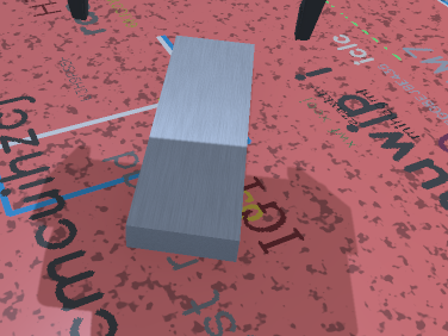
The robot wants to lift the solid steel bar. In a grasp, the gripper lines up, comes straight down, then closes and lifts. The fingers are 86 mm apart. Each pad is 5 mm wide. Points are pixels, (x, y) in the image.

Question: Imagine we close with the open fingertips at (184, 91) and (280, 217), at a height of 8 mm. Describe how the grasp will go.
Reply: A finger hits the solid steel bar on the way in.
